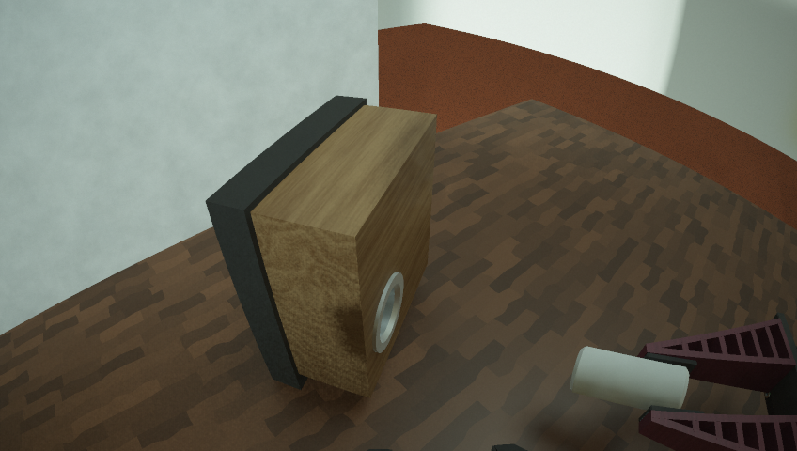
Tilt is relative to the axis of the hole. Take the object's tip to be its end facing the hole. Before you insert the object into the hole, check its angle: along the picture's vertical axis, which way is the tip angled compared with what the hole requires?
Up
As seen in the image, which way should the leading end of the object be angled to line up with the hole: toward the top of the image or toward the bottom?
bottom
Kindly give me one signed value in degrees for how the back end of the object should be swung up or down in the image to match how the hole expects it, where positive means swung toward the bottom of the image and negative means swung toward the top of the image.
-3°
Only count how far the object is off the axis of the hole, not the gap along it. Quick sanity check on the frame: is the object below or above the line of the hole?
Below
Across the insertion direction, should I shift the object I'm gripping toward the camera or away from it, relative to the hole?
I should shift it toward the camera.
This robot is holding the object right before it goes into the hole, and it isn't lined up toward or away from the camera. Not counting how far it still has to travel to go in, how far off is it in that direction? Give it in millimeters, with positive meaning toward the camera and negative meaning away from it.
-6 mm
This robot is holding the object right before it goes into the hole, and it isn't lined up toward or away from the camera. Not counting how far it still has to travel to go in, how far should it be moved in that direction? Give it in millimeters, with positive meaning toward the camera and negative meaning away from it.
+6 mm
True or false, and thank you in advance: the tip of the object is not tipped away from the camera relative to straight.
False
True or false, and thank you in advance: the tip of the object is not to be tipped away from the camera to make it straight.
True
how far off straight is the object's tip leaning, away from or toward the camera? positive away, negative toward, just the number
+20°
